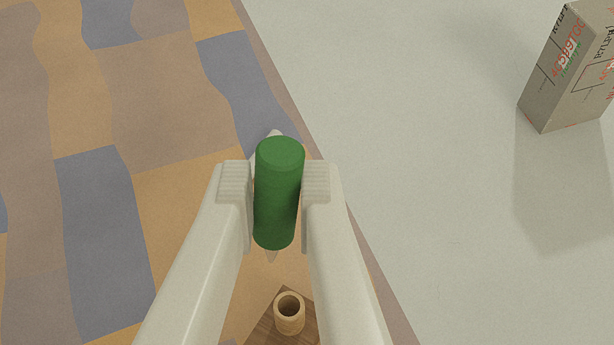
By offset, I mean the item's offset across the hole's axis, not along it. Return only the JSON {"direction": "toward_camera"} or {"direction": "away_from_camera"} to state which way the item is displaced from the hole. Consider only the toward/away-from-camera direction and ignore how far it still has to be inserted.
{"direction": "away_from_camera"}

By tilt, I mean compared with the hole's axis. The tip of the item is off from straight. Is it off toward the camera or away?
toward

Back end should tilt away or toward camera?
toward

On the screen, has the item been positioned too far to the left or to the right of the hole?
It has been positioned too far to the left.

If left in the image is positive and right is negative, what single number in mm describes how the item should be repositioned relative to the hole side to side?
-5.1 mm

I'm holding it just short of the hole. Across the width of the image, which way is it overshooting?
To the left.

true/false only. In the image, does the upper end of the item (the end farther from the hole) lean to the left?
false

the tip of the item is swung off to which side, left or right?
left
